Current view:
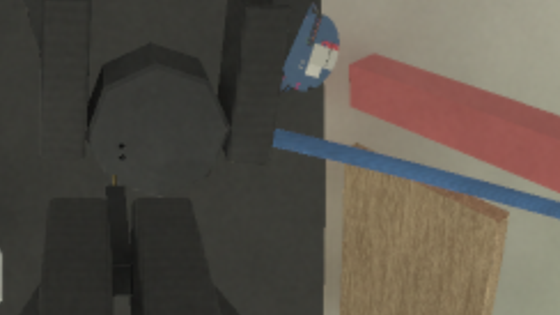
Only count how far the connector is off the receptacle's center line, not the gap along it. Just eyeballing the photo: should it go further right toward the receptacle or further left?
It should go further right.
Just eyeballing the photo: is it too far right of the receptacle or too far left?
It's too far left.
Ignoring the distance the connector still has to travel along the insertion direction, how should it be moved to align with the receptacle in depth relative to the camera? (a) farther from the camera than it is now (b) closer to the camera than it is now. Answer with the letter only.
b
